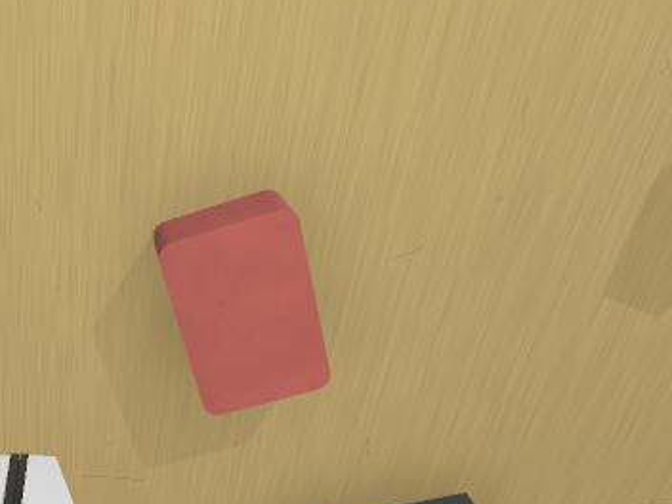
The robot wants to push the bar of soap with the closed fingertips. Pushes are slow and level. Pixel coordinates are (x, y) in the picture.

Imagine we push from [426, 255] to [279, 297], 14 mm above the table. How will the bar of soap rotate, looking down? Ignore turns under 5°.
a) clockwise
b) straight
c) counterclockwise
b
